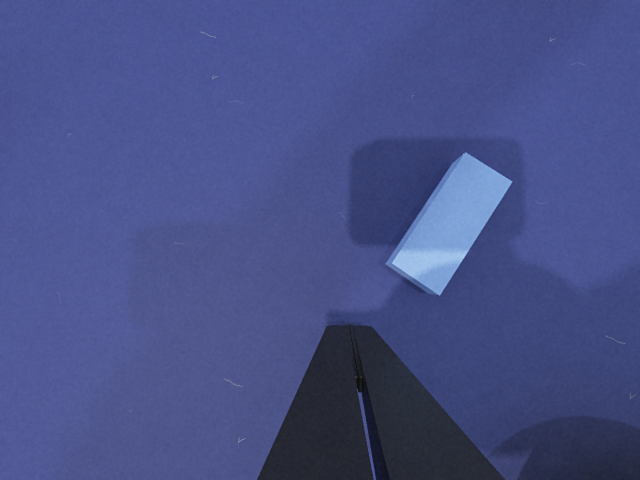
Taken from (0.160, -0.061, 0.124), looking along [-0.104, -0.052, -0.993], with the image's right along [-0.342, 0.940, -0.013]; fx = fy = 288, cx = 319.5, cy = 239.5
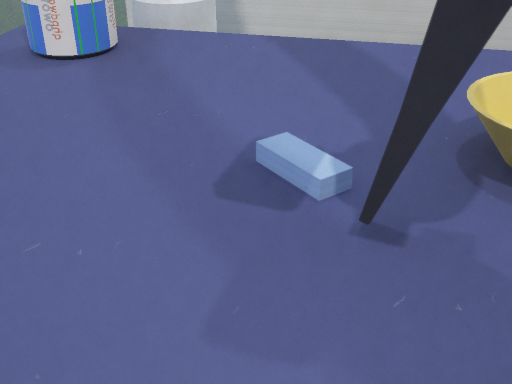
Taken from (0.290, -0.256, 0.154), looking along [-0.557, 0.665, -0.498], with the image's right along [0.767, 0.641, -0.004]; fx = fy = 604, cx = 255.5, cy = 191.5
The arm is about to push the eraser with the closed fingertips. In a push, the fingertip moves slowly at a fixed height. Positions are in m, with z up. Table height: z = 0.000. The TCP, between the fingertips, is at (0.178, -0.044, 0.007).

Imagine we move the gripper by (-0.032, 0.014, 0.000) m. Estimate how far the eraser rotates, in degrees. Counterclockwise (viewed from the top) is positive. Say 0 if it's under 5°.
0

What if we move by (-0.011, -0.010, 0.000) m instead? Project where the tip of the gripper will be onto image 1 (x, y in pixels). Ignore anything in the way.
(335, 295)

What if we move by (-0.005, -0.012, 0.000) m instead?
(323, 306)

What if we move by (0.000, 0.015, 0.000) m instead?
(385, 344)

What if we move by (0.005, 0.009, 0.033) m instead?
(385, 381)
